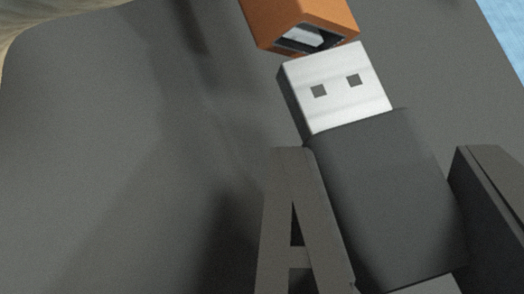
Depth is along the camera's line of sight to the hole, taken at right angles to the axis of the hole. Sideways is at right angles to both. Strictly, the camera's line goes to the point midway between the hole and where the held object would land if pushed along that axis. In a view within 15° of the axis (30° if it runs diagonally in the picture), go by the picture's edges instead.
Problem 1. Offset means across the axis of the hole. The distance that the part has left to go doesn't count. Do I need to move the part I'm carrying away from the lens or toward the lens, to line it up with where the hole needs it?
I need to move it away from the lens.
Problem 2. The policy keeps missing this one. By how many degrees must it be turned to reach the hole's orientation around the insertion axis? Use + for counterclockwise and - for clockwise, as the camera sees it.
-43°
